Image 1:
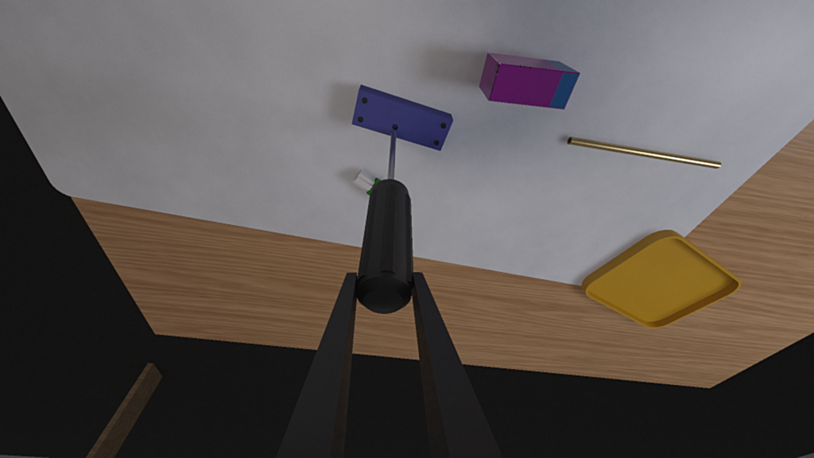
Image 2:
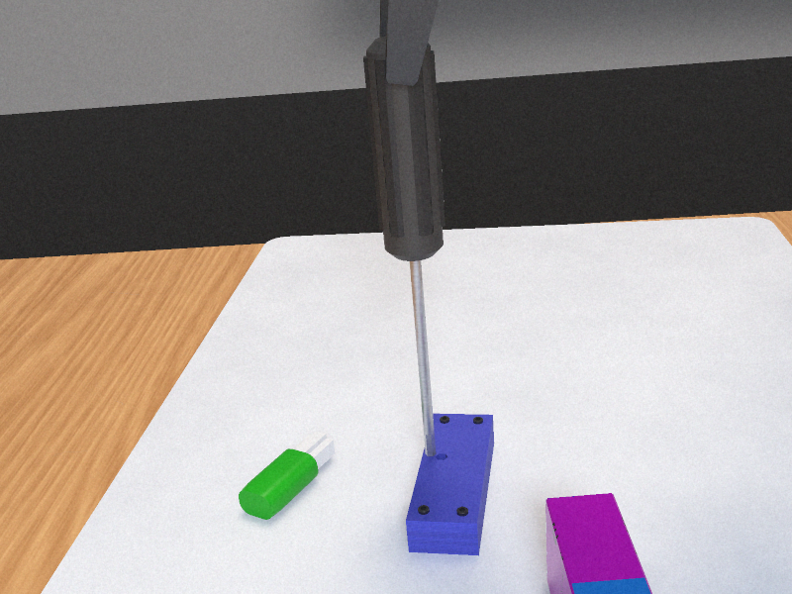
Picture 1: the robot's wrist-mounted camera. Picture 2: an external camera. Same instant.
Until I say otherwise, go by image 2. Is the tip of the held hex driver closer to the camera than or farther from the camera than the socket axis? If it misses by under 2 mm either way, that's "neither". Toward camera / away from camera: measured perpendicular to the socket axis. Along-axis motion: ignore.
neither
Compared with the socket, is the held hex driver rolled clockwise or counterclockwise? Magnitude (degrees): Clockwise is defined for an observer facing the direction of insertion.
Can't tell exactly from this view: probably between 16.0° clockwise and 23.0° counterclockwise. I'd look again from closer, or from another side.
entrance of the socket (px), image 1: (395, 127)
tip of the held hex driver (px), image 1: (393, 132)
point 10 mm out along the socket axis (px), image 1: (394, 132)
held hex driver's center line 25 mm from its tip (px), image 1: (392, 147)
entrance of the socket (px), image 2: (441, 456)
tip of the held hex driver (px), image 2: (430, 454)
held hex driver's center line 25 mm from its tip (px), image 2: (426, 397)
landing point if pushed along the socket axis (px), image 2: (430, 456)
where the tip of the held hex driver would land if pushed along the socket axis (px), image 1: (393, 132)
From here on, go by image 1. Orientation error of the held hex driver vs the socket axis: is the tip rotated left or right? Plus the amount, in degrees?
0.0°
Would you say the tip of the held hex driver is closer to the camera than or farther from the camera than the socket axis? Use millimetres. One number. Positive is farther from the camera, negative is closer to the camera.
4
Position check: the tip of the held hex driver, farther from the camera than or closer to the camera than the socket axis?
farther
